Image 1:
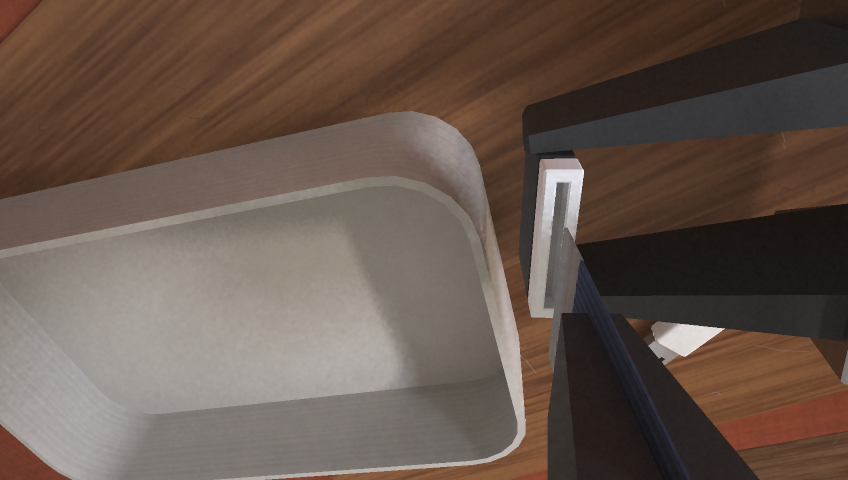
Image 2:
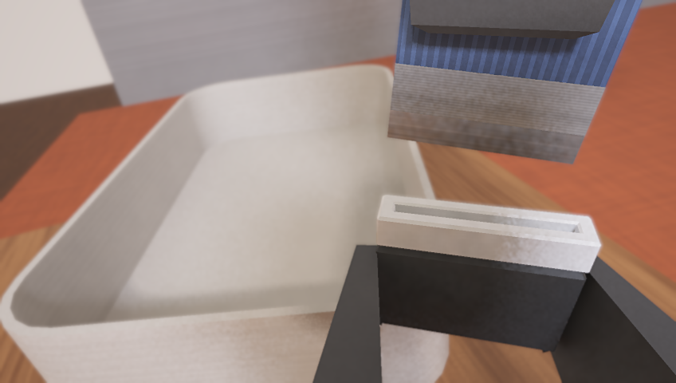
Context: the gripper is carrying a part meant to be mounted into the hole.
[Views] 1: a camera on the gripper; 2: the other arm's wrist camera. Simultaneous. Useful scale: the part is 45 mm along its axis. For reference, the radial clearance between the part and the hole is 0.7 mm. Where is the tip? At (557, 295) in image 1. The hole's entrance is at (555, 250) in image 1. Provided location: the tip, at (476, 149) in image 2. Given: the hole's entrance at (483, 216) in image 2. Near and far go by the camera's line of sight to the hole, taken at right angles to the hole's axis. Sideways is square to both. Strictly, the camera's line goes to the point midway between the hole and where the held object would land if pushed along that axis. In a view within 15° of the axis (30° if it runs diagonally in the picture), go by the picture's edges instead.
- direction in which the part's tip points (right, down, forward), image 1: [0.03, -0.45, 0.89]
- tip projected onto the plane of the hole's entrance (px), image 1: (547, 262)
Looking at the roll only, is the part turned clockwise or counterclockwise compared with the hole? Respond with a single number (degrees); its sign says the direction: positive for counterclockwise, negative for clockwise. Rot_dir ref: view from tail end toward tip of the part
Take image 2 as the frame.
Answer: -1
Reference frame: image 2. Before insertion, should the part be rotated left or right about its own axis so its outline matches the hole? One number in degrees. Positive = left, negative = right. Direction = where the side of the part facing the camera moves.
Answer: -1
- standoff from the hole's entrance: 0.97 cm
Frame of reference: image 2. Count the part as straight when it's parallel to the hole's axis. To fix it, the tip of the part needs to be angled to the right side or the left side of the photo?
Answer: It needs to be angled to the right side.
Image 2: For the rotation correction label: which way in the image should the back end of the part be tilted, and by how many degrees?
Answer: Left, 4°
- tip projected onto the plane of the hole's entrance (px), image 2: (465, 209)
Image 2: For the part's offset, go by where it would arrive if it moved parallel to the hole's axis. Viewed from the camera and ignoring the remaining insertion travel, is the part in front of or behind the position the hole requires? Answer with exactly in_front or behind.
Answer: behind
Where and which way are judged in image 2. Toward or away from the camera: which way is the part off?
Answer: Away from the camera
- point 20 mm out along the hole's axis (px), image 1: (579, 325)
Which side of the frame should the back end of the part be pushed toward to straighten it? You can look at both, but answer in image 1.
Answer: Left
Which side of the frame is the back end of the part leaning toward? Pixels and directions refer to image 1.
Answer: Right
